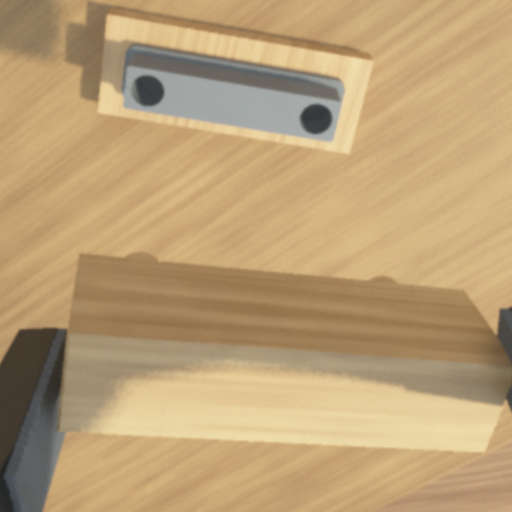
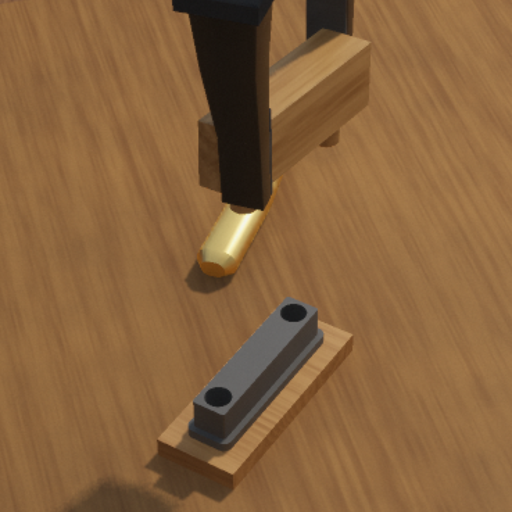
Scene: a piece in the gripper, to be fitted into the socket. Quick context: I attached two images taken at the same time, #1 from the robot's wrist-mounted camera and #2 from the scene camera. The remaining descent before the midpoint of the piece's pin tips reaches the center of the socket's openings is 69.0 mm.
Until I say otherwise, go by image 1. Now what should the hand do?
Swing the piece's tail end 7.3 degrees left, pivoting on its leading end. Move the piece 7 mm left and 8 mm to the near side. Then slide it straight in.
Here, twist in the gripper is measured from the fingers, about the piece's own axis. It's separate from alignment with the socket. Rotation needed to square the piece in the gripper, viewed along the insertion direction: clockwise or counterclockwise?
Counterclockwise
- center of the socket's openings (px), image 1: (232, 105)
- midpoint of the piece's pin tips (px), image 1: (262, 282)
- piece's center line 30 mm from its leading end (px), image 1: (293, 395)
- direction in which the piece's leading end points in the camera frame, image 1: [-0.13, -0.42, 0.90]
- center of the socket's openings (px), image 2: (256, 354)
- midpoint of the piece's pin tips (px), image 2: (285, 173)
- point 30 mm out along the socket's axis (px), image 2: (255, 282)
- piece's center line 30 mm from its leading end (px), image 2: (287, 82)
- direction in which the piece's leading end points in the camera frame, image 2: [0.02, 0.82, 0.57]
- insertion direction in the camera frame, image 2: [0.04, 0.74, 0.67]
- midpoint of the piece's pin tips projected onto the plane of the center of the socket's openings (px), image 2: (287, 346)
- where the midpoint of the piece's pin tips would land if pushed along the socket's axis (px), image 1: (258, 132)
